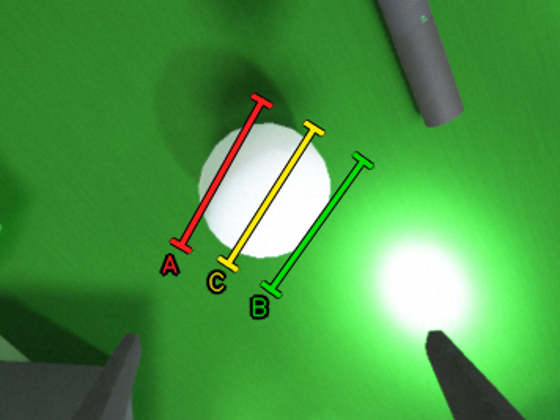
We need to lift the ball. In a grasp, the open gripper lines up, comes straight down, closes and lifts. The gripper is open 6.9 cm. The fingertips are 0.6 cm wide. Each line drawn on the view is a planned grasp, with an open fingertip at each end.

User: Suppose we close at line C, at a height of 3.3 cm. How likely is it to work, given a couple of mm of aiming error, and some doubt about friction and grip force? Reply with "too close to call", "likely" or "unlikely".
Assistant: likely
